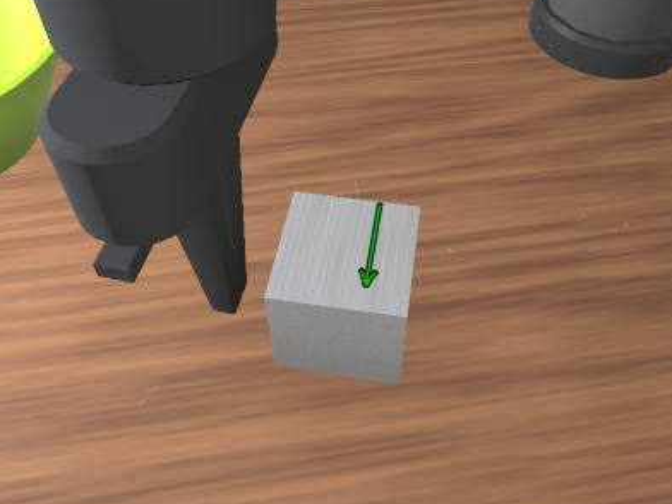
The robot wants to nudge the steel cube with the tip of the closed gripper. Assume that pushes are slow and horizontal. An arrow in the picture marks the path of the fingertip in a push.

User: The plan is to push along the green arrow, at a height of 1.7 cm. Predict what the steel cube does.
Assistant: It slides, and turns clockwise by about 10° (seen from above).
